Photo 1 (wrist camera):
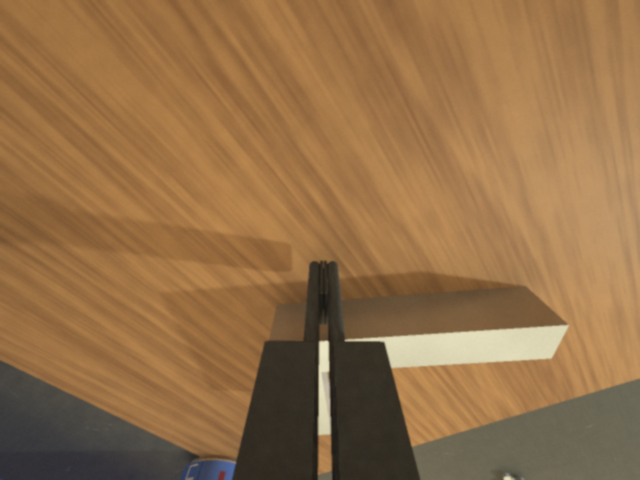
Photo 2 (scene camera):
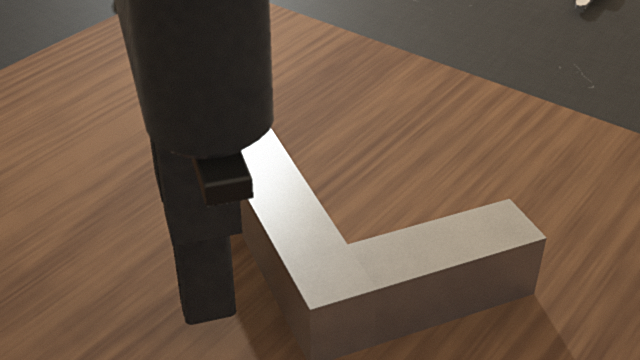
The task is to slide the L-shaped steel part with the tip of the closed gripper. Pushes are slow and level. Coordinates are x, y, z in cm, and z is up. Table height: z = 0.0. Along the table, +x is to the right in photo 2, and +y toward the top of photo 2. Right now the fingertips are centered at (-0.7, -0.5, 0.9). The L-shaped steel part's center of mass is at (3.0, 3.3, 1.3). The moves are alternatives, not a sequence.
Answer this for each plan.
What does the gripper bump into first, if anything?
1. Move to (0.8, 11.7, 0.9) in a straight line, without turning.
The L-shaped steel part
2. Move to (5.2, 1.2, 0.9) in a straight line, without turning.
The L-shaped steel part
